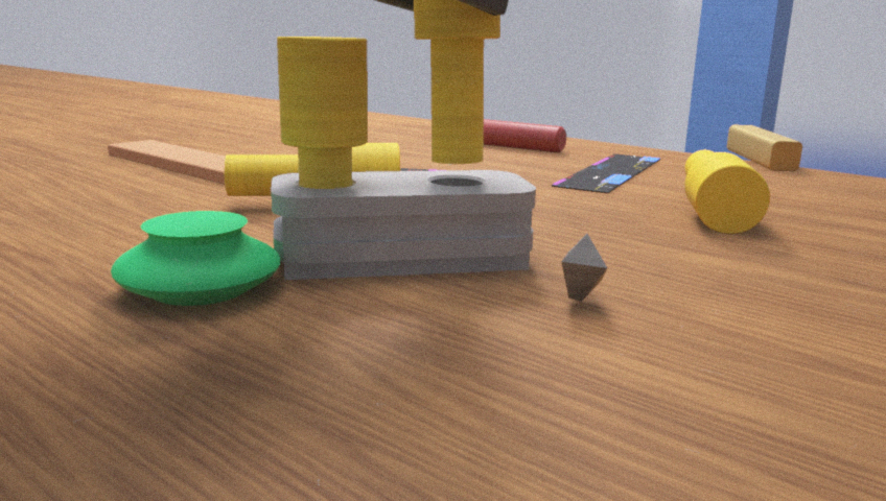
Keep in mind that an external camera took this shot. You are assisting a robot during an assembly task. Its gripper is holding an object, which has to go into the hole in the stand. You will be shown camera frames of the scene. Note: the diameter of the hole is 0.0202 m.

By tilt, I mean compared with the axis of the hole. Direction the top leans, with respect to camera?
Away from the camera.
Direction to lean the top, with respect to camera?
Toward the camera.
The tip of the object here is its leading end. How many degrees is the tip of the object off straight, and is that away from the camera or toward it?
2°, toward the camera
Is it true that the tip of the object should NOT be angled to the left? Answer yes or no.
no
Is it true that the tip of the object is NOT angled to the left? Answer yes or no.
yes
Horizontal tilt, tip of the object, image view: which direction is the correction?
Left
